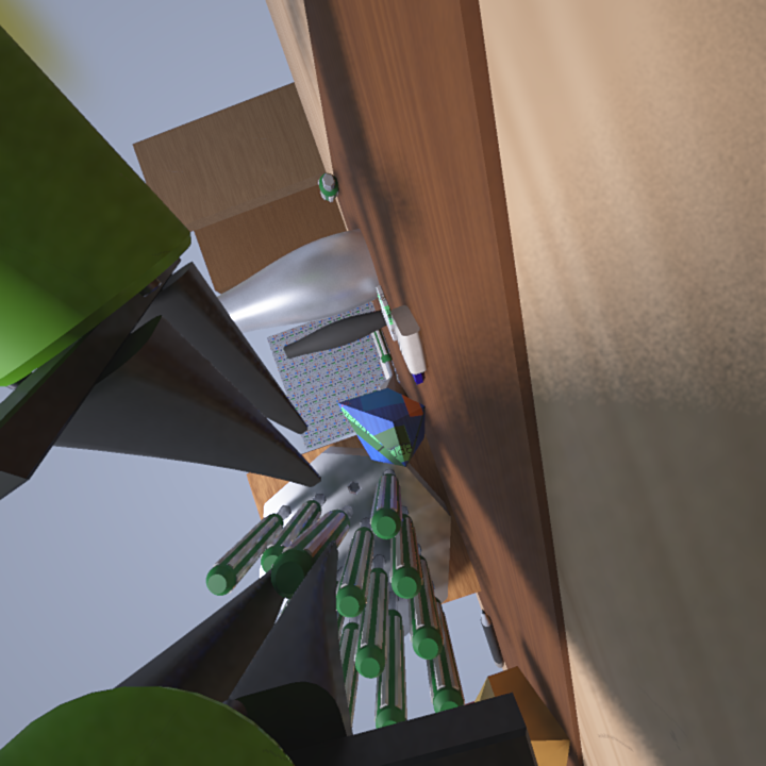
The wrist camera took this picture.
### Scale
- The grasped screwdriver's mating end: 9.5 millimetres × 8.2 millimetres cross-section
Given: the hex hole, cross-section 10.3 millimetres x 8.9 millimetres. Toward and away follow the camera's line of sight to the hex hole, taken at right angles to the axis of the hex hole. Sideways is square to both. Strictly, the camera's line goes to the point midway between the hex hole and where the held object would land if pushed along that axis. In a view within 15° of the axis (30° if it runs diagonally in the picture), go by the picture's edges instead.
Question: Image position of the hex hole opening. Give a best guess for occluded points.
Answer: (354, 487)
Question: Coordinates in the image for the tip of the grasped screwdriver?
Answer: (347, 511)
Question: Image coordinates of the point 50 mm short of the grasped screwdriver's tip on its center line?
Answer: (330, 530)
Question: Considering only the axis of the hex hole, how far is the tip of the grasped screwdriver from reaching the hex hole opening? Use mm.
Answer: Hard to tell from this far: probably 31 to 59 mm. A closer look would settle it.
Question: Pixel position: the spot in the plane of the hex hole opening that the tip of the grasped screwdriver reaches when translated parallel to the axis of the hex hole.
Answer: (355, 491)
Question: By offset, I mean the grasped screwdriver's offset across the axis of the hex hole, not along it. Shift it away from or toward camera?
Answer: Toward
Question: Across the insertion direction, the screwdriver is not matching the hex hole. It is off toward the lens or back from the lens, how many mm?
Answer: Back from the lens, 2.3 mm.
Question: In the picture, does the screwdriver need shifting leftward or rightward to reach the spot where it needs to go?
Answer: It needs shifting leftward.
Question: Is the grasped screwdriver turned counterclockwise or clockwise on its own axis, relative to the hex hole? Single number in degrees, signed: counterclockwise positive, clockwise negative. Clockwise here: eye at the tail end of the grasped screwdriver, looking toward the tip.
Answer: -3
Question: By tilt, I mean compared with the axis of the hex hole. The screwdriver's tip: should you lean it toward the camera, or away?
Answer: toward
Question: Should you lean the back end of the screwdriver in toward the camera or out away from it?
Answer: away
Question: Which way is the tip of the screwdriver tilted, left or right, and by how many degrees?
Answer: Right, 5 degrees
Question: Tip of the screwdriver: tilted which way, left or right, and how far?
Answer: 5° to the right
